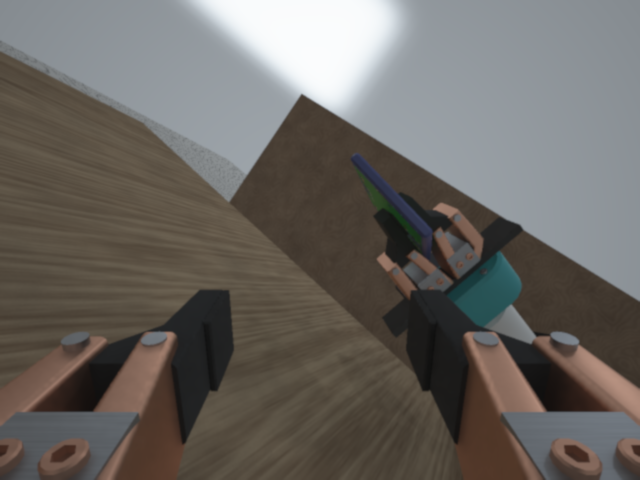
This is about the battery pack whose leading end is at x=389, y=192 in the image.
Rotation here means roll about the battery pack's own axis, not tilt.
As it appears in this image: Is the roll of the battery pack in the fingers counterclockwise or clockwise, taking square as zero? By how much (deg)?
2° clockwise
